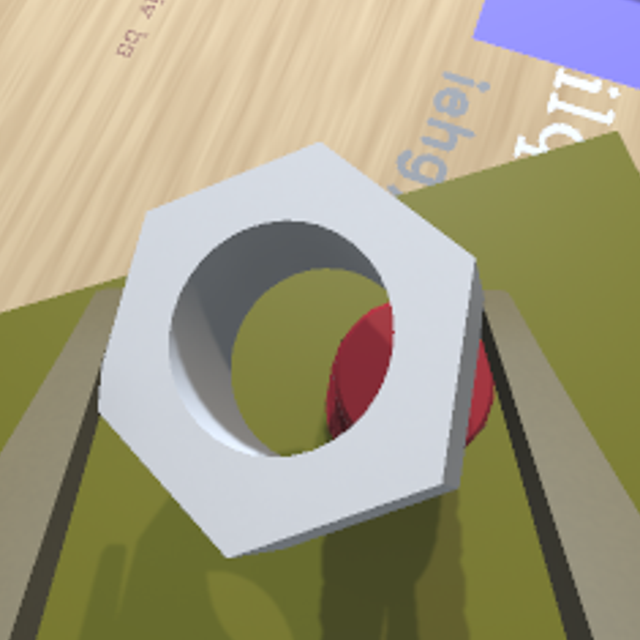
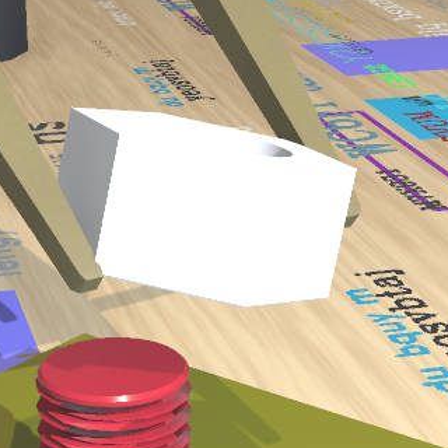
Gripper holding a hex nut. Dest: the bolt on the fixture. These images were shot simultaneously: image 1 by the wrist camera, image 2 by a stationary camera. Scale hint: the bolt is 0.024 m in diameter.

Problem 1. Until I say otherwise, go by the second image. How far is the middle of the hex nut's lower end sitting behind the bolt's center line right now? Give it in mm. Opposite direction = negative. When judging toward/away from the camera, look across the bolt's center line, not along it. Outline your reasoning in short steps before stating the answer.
Leading end at x=186, y=267, bolt at x=113, y=365
Gap along the axis ≈ 12.9 mm
Pushed straight on, it lands at x=186, y=344
Its miss has a component of 19.6 px away from the viewer
Scale that way ≈ 2.63 px/mm
Offset = 19.6 / 2.63 = 7.5 mm
=> 7.5
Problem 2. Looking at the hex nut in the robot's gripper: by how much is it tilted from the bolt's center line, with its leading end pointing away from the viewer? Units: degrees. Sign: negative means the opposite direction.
-9
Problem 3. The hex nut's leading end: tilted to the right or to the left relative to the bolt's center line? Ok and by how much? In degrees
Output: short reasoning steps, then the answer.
Leading end at x=186, y=267
20 mm back along its center line: x=211, y=140
If it were straight, that would be at x=184, y=141
The difference has a component of 27.7 px to the right
At about 6.64 px/mm, that's 27.7 / 6.64 = 4.2 mm
Its tail end leans asin(4.2 / 20) = 12° that way, so its leading end points to the left
=> 12° left
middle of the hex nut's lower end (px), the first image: x=322, y=362
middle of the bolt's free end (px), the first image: x=414, y=377
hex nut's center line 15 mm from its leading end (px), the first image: x=291, y=341
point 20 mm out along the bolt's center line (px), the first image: x=435, y=351
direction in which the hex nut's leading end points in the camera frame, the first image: [0.26, 0.37, 0.89]
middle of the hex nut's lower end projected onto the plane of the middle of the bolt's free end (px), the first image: x=320, y=378
